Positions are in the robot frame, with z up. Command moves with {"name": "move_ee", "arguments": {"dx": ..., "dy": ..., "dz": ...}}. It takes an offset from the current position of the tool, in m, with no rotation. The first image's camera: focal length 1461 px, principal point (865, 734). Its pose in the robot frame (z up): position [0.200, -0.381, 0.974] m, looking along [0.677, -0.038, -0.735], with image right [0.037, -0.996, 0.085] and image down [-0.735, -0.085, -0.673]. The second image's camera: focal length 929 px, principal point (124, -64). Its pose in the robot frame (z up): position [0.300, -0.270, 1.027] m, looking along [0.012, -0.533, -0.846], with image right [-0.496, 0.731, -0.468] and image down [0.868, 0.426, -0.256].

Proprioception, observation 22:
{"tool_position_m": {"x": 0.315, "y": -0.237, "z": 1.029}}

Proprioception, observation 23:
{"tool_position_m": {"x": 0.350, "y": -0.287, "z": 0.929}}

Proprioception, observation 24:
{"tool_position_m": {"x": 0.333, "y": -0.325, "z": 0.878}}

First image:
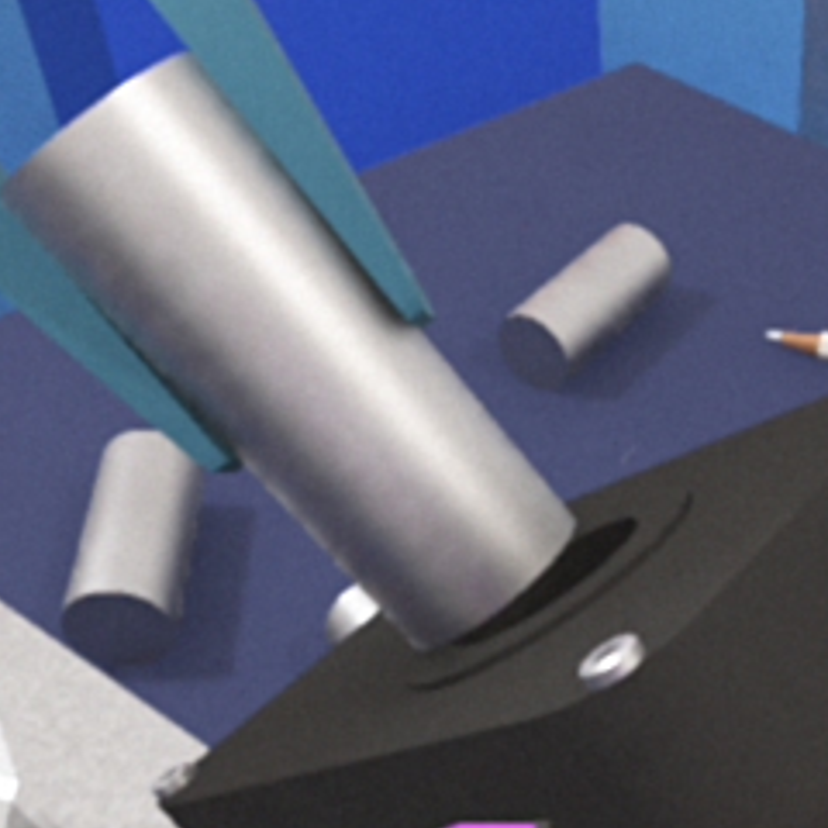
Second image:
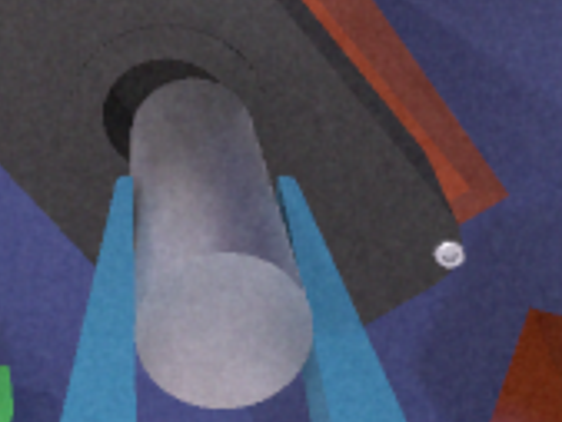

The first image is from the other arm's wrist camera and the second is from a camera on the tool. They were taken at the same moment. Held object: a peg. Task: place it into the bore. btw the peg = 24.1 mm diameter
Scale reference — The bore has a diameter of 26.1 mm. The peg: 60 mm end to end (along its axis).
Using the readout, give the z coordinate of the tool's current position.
0.878
